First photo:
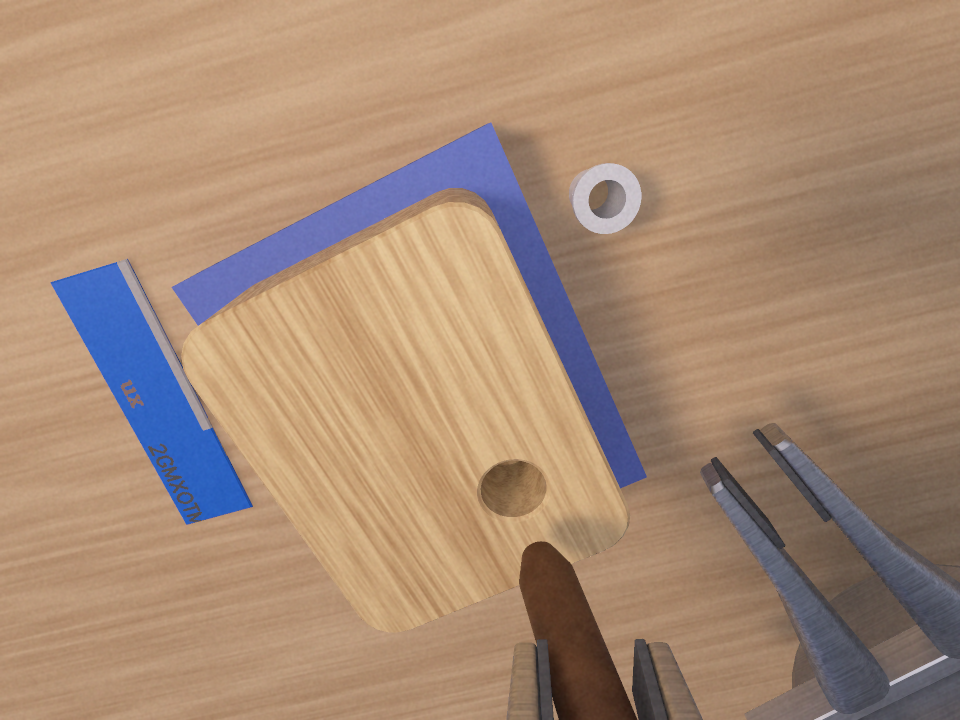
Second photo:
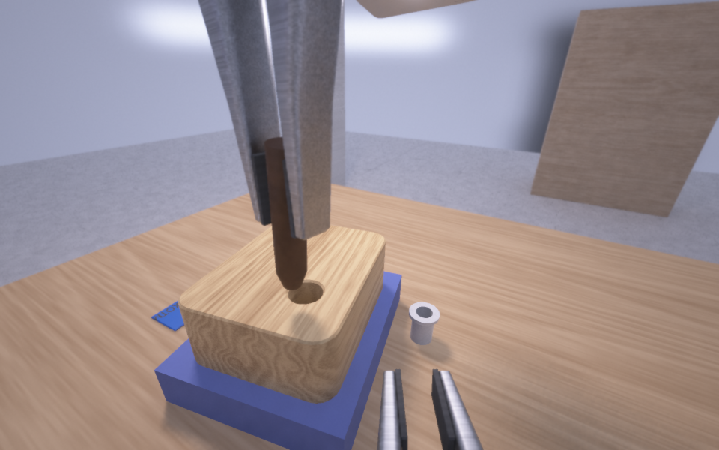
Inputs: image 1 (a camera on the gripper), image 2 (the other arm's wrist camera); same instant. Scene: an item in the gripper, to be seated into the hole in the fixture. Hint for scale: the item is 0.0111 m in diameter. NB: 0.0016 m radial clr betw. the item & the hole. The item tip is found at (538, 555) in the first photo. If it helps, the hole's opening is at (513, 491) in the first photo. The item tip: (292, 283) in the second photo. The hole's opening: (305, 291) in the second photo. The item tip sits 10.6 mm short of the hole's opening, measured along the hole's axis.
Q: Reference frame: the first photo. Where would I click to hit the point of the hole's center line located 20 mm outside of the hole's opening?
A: (523, 552)

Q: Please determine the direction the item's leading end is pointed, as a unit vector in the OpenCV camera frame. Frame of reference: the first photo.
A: [-0.15, -0.38, 0.91]

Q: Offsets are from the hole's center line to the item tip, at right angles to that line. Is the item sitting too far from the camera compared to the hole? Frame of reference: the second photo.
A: No

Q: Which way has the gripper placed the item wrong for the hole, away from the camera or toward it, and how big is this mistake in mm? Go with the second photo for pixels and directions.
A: Toward the camera, 8.2 mm.

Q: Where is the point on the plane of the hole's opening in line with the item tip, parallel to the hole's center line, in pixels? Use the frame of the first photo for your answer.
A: (532, 523)

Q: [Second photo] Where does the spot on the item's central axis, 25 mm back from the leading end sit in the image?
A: (289, 226)

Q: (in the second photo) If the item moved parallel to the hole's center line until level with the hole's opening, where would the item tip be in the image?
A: (294, 305)

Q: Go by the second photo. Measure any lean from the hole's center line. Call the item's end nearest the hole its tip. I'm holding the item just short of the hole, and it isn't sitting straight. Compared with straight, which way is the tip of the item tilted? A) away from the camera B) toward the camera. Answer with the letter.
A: A

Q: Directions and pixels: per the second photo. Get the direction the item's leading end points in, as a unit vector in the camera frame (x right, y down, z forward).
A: [-0.08, 0.84, 0.53]

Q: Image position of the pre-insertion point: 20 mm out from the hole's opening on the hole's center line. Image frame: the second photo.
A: (302, 249)

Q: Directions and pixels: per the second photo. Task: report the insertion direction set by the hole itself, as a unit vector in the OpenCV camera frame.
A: [-0.02, 0.90, 0.44]

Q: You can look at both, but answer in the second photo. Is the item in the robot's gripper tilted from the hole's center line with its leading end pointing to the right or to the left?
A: left

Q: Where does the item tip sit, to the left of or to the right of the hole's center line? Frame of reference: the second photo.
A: left

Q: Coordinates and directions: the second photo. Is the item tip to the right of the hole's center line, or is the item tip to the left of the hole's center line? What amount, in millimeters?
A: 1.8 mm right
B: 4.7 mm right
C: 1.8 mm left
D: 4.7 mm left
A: D

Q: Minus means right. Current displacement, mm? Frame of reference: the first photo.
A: -2.7 mm

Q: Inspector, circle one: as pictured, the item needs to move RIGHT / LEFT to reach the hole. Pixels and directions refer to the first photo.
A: Left
